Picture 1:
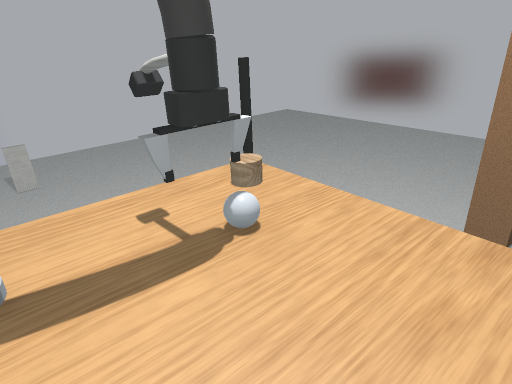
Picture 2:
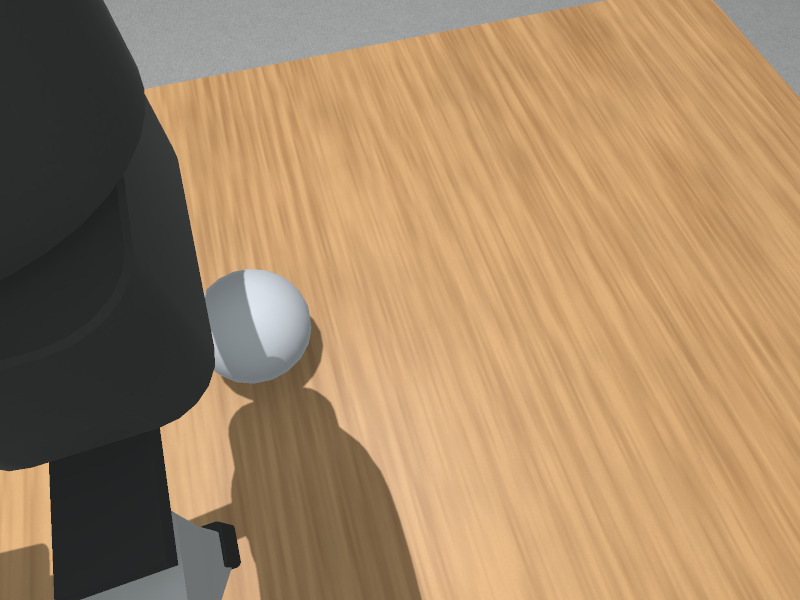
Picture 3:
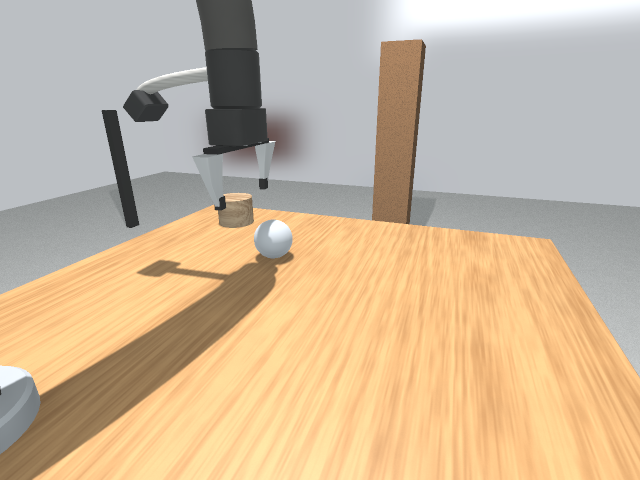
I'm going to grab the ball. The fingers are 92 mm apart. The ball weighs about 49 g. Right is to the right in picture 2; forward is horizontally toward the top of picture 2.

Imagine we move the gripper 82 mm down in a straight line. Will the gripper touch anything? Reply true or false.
true
